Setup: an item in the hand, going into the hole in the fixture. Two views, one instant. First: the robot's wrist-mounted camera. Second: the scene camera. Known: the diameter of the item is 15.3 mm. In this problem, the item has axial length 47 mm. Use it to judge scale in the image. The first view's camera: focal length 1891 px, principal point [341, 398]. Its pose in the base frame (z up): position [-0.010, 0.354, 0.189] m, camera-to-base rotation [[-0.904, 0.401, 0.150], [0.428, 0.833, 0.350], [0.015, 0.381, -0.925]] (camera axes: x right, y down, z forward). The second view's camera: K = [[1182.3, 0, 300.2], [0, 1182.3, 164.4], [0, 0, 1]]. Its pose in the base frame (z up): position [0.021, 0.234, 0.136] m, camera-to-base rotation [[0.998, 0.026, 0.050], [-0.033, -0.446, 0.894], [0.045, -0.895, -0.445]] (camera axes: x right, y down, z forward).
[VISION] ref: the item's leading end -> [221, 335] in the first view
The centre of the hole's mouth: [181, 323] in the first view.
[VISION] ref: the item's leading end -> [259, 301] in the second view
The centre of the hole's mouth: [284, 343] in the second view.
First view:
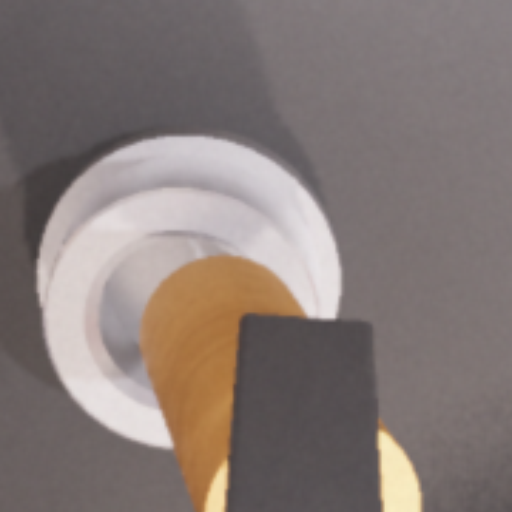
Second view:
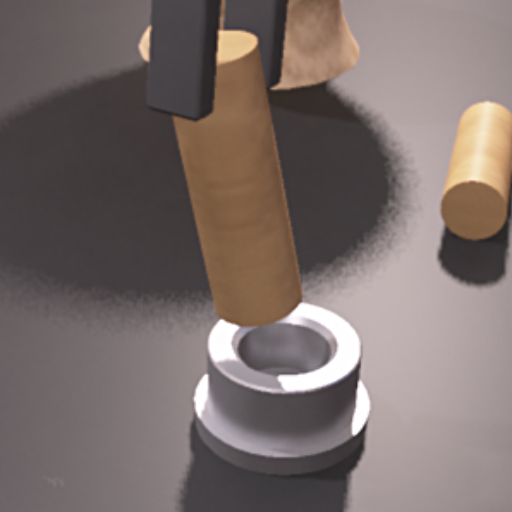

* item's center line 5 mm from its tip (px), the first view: [229, 350]
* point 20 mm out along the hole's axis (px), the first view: [167, 402]
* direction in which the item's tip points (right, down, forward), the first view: [-0.20, -0.30, 0.93]
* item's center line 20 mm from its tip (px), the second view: [238, 199]
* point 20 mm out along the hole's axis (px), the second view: [289, 244]
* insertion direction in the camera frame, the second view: [-0.05, 0.89, 0.44]
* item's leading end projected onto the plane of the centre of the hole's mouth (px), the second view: [257, 342]
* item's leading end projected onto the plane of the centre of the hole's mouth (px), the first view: [225, 304]

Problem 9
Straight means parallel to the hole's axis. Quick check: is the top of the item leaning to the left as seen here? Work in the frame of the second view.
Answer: Yes.

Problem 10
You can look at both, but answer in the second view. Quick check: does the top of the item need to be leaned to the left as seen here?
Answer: No.

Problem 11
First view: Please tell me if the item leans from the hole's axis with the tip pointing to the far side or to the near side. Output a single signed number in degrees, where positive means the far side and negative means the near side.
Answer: 6

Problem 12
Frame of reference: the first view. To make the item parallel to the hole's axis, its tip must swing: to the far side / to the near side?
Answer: near side

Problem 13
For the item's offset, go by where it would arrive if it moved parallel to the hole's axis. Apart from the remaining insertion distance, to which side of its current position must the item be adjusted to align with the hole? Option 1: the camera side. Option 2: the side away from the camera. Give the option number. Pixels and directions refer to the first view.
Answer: 2

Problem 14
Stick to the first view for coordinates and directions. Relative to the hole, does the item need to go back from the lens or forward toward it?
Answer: Back from the lens, 2.7 mm.
